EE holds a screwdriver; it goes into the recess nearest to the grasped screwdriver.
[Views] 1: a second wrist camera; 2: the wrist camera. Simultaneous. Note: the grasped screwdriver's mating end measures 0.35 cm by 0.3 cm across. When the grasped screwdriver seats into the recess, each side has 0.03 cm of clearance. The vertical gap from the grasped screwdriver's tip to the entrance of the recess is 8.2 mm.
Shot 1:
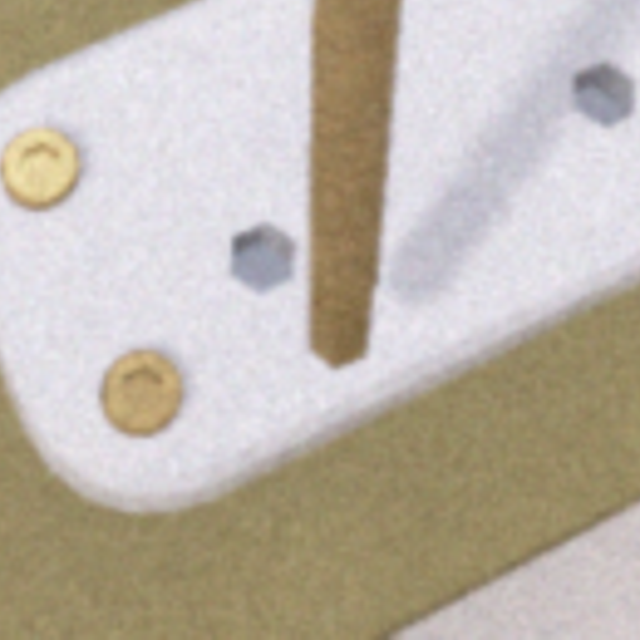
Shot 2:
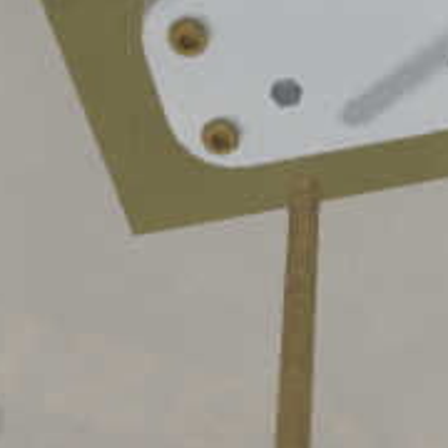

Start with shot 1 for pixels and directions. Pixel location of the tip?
[339, 337]

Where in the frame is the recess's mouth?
[263, 257]

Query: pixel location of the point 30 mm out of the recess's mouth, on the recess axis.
[319, 66]

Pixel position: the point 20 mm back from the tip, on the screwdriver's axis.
[346, 203]

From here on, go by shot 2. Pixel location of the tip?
[305, 184]

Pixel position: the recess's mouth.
[286, 93]

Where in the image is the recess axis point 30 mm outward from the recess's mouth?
[299, 251]

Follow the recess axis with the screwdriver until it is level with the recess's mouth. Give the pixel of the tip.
[301, 144]

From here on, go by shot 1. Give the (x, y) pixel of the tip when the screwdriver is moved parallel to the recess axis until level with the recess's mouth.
[323, 378]

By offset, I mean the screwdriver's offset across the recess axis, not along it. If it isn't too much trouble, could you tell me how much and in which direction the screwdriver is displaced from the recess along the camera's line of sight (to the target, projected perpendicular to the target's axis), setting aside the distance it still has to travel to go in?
4.9 mm toward the camera

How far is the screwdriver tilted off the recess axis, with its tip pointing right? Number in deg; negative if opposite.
6

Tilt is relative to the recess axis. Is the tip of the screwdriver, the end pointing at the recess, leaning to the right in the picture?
Yes

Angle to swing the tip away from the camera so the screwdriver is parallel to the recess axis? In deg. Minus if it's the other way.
0
